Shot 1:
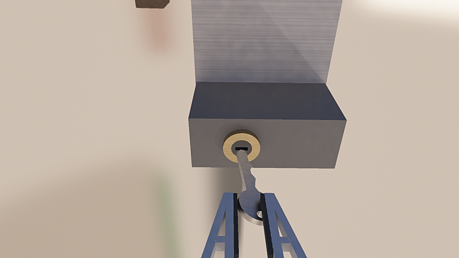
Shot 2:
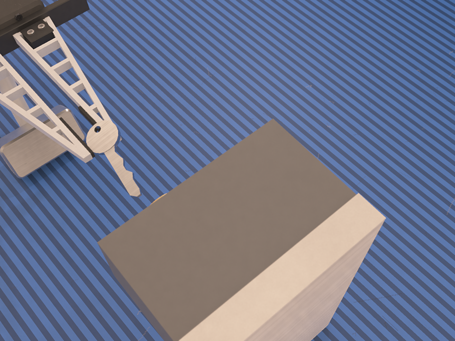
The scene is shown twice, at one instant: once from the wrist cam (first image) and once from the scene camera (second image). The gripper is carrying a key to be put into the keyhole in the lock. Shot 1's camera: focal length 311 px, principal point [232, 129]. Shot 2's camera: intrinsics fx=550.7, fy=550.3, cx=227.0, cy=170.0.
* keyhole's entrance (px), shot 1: [241, 148]
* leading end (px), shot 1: [242, 151]
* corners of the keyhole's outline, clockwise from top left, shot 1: [235, 147], [248, 147], [247, 150], [235, 150]
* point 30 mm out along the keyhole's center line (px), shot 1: [242, 180]
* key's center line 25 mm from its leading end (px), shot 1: [250, 181]
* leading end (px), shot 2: [139, 195]
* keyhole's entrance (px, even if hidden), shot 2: [161, 210]
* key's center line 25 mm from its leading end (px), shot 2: [117, 160]
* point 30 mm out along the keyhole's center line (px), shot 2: [125, 168]
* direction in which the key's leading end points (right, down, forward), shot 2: [0.53, 0.72, -0.44]
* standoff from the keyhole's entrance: 20.0 mm
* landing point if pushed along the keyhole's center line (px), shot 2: [162, 223]
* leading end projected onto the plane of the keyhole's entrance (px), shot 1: [241, 131]

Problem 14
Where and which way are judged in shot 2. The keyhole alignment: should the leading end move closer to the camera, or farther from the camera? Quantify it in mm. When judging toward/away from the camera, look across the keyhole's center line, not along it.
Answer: 12.7 mm closer

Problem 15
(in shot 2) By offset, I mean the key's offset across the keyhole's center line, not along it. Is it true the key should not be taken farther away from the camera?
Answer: Yes

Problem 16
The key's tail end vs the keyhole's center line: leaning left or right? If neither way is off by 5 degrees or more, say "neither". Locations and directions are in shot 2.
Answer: right

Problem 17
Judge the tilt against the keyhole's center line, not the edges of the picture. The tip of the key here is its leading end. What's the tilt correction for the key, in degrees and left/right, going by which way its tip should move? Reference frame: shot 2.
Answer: 8° right

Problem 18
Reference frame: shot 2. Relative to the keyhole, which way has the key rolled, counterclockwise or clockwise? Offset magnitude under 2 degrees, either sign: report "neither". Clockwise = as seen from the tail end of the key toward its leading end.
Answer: clockwise
